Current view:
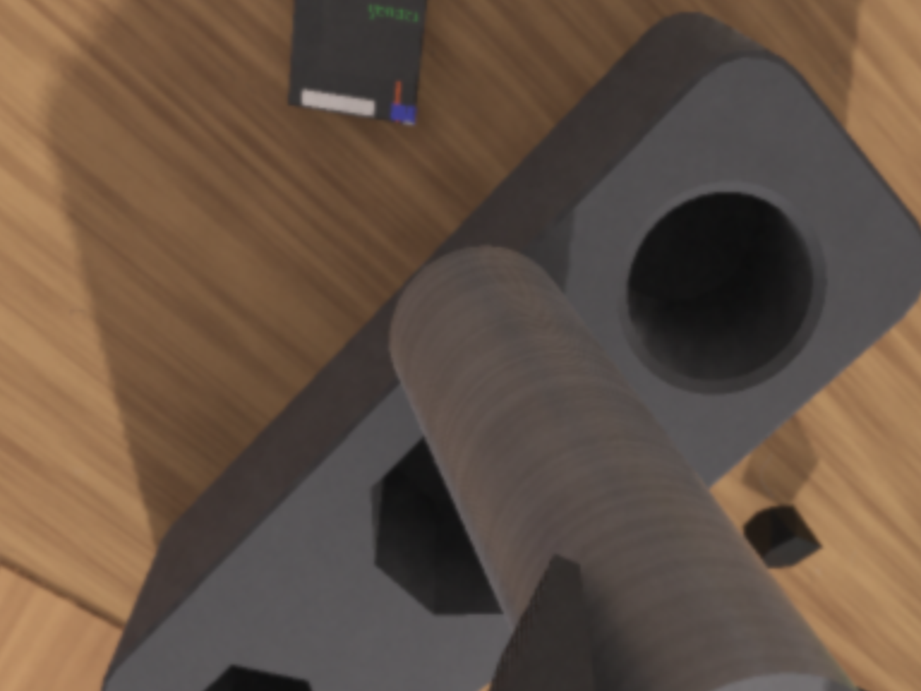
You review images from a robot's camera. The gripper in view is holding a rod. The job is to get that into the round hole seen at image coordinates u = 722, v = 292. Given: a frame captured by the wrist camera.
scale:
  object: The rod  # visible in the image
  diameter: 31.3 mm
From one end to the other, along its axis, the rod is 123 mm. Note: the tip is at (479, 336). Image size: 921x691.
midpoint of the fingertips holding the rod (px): (689, 671)
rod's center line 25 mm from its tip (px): (515, 398)
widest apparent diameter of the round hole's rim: 196 px
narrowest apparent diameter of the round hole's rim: 180 px
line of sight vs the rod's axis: 26 deg
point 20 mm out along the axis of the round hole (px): (742, 324)
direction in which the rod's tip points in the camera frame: [-0.27, -0.59, 0.76]
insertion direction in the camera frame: [-0.06, -0.52, 0.85]
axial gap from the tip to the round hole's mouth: 6.6 mm
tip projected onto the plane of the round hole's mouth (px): (478, 325)
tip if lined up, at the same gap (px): (728, 302)
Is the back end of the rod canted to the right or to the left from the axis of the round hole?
right
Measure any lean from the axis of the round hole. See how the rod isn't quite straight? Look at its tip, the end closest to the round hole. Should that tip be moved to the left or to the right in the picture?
Right
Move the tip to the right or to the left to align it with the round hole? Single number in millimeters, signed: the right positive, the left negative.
42.1
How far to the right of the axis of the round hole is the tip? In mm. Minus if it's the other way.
-42.1
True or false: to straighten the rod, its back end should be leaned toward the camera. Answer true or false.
true
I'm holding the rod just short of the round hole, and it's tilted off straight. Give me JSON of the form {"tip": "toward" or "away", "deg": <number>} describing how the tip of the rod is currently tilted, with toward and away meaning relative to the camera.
{"tip": "toward", "deg": 10}
